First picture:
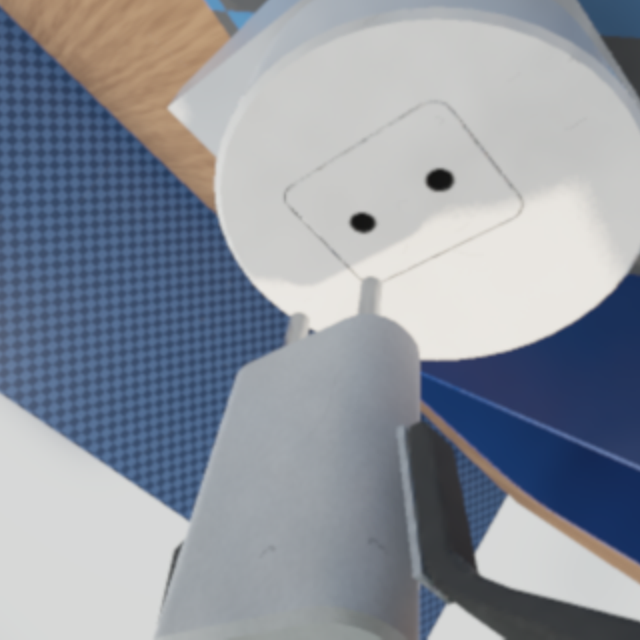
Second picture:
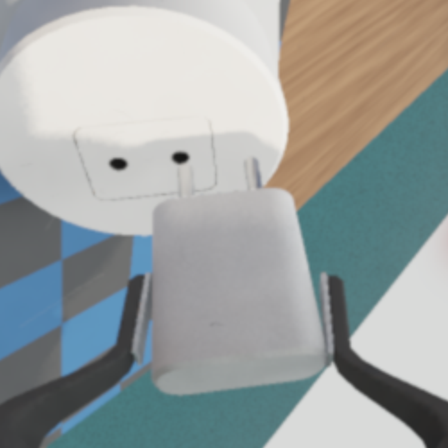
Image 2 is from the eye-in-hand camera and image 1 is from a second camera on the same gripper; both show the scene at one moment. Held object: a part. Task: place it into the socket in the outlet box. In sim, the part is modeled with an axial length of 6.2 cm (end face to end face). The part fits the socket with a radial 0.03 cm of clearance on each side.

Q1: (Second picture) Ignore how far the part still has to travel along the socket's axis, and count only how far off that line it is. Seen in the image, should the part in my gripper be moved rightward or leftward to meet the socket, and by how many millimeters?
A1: Leftward, 20.2 mm

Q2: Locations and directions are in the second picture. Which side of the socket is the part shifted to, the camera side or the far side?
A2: The camera side, 8.0 mm.

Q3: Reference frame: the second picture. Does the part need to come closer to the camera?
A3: No.

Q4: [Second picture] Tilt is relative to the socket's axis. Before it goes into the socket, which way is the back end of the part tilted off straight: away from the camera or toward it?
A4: The back end is tilted 2.2° away from the camera.

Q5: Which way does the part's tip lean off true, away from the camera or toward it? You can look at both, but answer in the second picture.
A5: Toward
